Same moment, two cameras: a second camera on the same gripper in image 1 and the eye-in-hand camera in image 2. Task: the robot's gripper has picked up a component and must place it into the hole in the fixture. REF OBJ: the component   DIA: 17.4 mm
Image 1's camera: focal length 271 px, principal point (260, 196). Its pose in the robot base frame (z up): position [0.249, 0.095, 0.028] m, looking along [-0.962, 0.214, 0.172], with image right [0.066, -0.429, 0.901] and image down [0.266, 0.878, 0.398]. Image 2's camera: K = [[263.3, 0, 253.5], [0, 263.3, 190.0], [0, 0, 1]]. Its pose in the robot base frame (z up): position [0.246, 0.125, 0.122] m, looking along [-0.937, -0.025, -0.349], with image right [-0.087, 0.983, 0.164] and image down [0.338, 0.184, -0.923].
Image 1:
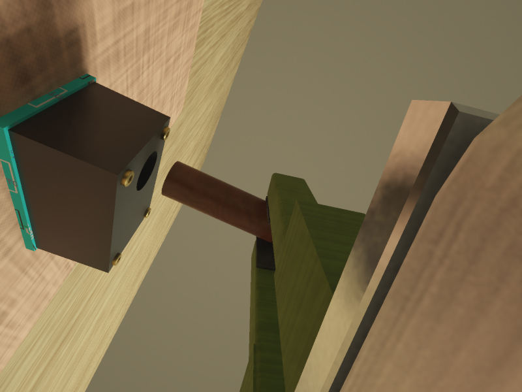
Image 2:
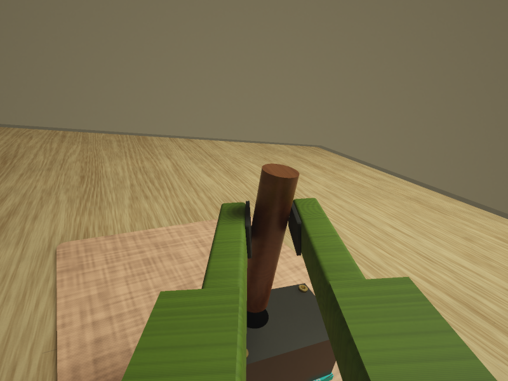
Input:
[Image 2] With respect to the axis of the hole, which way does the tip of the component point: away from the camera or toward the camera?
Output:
Away
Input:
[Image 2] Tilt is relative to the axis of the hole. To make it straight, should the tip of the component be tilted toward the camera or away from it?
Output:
The tip should be tilted 4.0° toward the camera.
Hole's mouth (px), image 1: (147, 171)
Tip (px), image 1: (170, 178)
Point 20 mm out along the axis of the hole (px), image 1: (188, 188)
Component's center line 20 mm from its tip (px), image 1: (210, 195)
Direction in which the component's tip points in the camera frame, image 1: [-0.90, -0.41, -0.10]
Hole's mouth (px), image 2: (252, 314)
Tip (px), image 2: (253, 300)
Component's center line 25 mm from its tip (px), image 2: (260, 266)
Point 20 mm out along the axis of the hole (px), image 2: (258, 287)
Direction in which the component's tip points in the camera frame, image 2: [-0.15, 0.90, 0.41]
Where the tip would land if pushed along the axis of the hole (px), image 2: (250, 313)
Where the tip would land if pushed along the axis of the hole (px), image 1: (148, 168)
